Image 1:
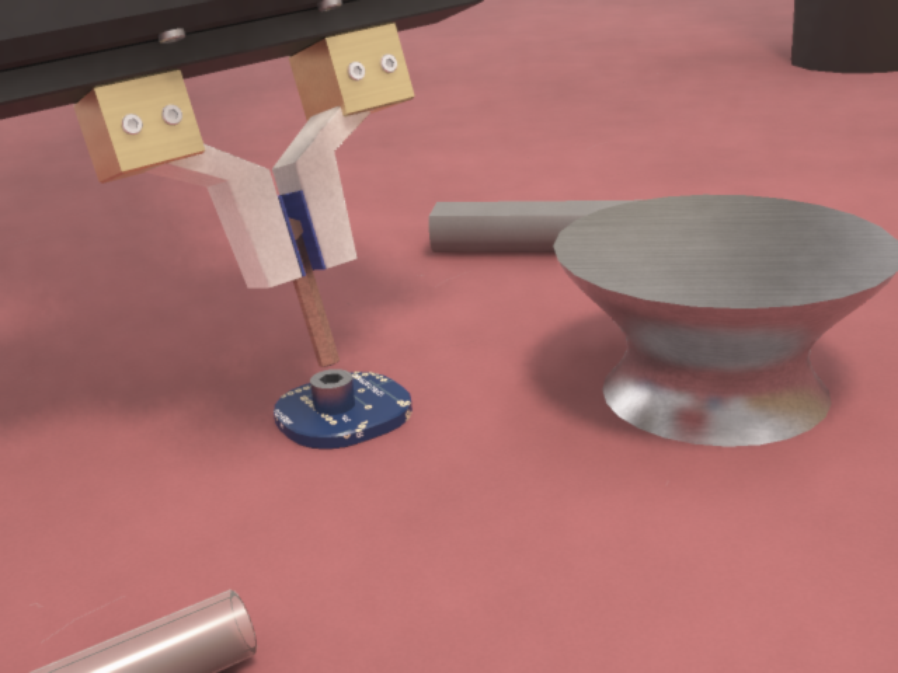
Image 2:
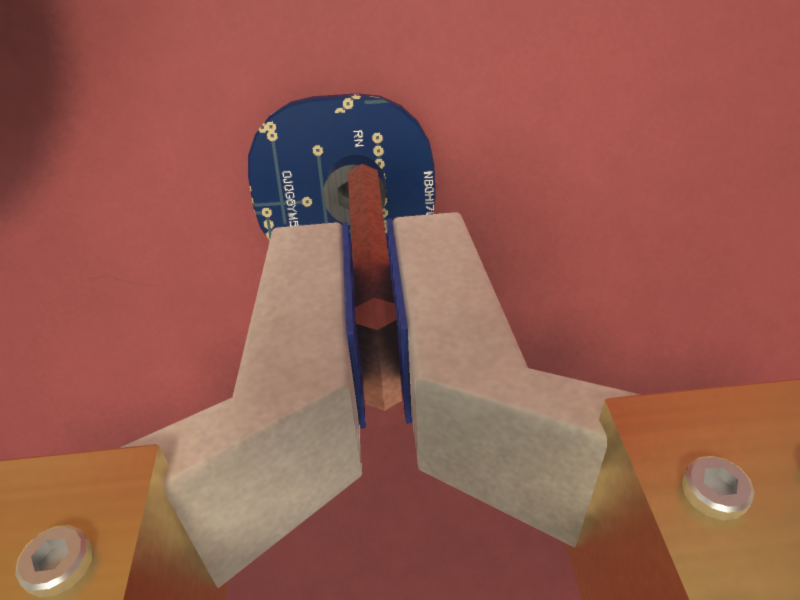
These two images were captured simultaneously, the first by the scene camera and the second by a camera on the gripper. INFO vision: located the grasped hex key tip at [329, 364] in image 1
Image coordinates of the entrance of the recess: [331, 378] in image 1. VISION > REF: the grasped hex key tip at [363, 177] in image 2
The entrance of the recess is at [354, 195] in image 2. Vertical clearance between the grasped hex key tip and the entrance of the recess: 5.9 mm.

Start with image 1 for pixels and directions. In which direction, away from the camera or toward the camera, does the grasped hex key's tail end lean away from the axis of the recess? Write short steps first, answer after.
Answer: If it were straight, the grasped hex key would be seen about 65° from end-on
It's seen about 79° from end-on
Its tail end leans 79 - 65 = 14° away from the camera, so its leading end points toward the camera
=> Away
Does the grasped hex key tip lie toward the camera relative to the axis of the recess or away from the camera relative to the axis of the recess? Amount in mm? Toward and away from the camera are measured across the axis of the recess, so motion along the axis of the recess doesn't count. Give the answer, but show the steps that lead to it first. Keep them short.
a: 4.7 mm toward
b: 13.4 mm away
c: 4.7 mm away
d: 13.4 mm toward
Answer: Image 1: leading end at [329, 364], recess at [331, 378]
Image 2: leading end at [363, 177], recess at [354, 195]
Let g be the gap along the axis, d the offset away from image 1's camera, and s the offset to the right in image 1
s ≈ 0.0 mm
In image 1 it looks 3.2 mm out along the axis: 0.9 g + 0.44 d = 3.2
In image 2 it looks -2.8 mm out along the axis: 0.28 g + 0.95 d - 0.16 s = -2.8
Solving: g = 5.8 mm, d = -4.7 mm
=> a
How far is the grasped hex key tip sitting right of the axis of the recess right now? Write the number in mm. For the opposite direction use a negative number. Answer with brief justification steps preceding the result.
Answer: Leading end at [329, 364], recess at [331, 378]
Gap along the axis ≈ 5.9 mm
Pushed straight in, it lands at [332, 387]
Its miss has a component of 0.0 px right
Scale that way ≈ 4.41 px/mm
Offset = 0.0 / 4.41 = 0.0 mm
=> 0.0
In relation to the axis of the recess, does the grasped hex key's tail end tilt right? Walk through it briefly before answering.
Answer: Leading end at [329, 364]
10 mm back along its center line: [316, 321]
If it were straight, that would be at [324, 323]
The difference has a component of 7.9 px left
At about 4.56 px/mm, that's 7.9 / 4.56 = 1.7 mm
Its tail end leans asin(1.7 / 10) = 10° that way, so its leading end points right
=> No
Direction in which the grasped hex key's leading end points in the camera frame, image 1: [0.26, 0.95, 0.19]
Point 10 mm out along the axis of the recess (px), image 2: [351, 215]
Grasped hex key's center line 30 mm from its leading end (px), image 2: [376, 322]
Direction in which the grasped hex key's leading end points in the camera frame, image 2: [-0.10, -0.67, 0.74]
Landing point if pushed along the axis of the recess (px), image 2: [364, 168]
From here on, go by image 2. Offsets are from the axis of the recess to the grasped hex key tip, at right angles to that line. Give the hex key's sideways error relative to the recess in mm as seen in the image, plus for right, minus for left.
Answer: +1.7 mm
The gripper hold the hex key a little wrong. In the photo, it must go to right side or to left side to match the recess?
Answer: Left side
